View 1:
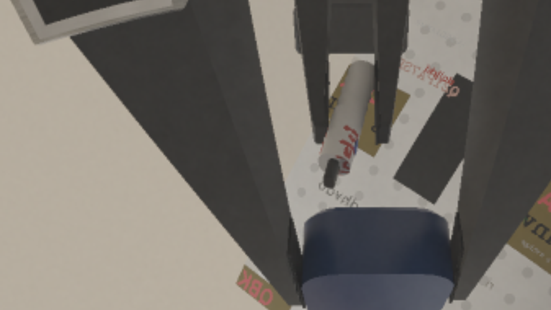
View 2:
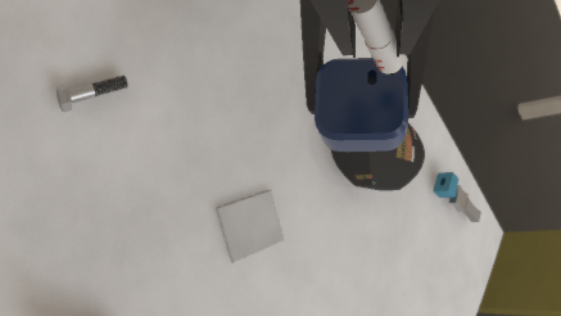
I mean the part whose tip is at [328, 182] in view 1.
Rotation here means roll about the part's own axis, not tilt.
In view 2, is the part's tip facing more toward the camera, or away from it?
Away
